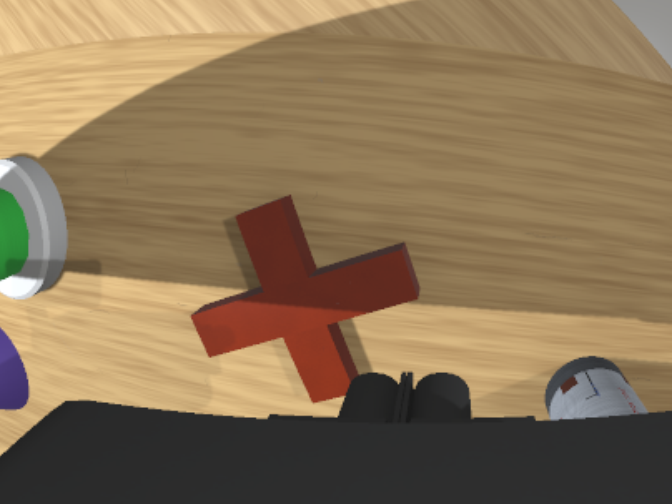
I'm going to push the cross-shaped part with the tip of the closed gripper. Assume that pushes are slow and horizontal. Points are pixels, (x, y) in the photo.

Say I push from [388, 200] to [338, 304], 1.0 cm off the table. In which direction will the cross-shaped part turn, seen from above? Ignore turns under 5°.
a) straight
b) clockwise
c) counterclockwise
b

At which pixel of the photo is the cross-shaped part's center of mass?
[299, 302]

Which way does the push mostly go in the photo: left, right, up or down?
down
